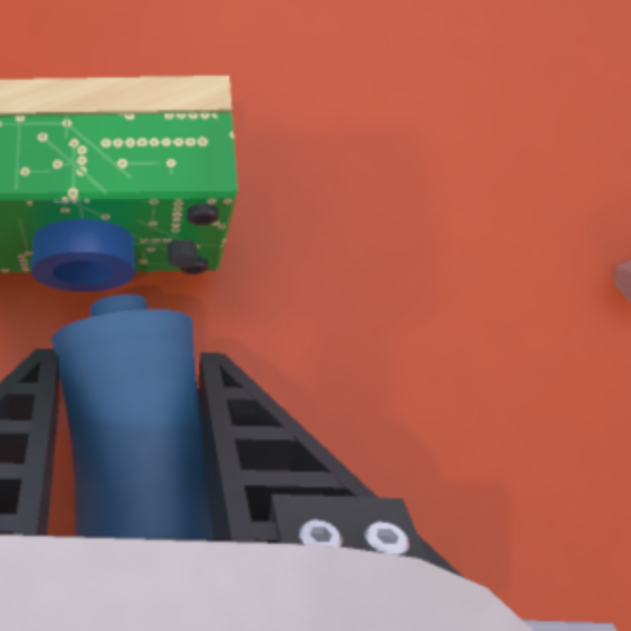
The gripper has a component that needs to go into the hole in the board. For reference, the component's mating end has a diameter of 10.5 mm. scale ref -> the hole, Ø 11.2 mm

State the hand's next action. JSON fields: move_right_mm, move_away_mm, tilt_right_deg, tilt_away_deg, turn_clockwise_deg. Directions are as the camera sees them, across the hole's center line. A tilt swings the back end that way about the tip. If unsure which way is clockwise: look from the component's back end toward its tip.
{"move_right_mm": -6.4, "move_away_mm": -1.2, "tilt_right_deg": -8, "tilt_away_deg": -4, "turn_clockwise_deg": 0}
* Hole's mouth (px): [82, 272]
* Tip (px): [118, 303]
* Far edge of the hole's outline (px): [83, 284]
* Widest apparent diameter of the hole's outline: 61 px
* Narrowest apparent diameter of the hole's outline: 24 px
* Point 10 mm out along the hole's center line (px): [82, 324]
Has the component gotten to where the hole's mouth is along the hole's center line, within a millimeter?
No
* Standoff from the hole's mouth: 5 mm
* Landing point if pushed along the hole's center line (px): [117, 275]
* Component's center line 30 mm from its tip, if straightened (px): [118, 474]
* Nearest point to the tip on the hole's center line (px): [82, 300]
